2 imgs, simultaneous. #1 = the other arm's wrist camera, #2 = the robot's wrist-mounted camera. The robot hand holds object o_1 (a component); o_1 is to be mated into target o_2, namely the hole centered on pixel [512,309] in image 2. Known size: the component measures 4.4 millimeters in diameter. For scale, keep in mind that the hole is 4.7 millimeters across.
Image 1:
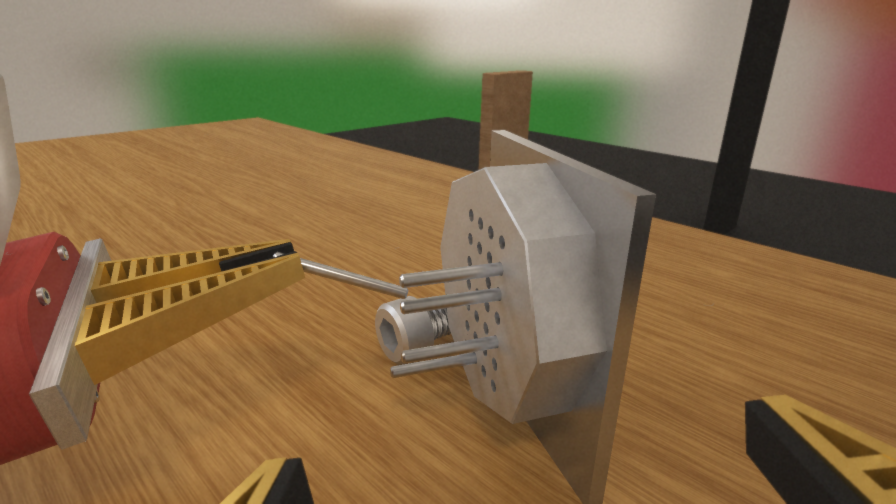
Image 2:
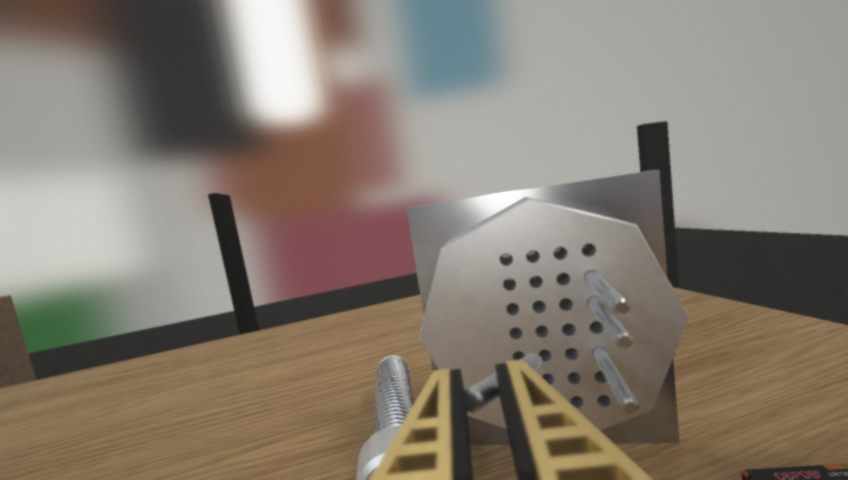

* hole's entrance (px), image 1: (469, 261)
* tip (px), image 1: (407, 294)
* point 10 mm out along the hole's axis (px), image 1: (444, 264)
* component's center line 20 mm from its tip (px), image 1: (354, 279)
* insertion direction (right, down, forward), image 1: [0.95, -0.11, 0.29]
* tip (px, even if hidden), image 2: (535, 360)
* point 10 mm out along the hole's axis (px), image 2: (513, 318)
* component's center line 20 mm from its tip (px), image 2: (515, 372)
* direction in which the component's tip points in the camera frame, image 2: [0.49, 0.11, 0.86]
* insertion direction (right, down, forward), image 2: [0.19, -0.15, 0.97]
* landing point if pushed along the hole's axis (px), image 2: (528, 327)
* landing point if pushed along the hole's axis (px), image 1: (473, 285)

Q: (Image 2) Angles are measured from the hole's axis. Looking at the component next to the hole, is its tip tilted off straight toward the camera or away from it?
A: Its tip is tilted off away from the camera.

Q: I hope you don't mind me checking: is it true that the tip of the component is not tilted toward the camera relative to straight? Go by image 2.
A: Yes

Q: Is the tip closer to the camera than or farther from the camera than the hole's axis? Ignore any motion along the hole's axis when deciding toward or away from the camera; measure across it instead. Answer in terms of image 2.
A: farther

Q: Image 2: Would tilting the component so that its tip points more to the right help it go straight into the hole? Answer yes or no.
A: no

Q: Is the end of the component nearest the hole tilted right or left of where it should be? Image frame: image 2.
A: right
